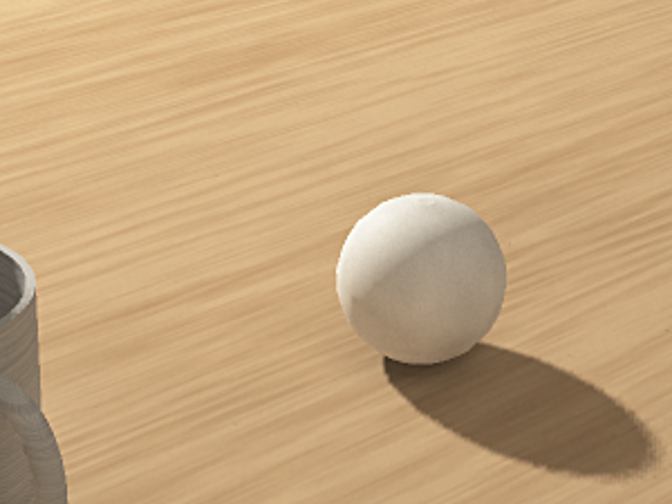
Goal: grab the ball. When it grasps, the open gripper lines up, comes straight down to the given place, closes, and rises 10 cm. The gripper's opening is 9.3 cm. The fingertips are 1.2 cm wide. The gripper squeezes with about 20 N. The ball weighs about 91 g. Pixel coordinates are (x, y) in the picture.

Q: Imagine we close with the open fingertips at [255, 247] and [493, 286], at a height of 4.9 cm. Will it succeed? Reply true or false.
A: false
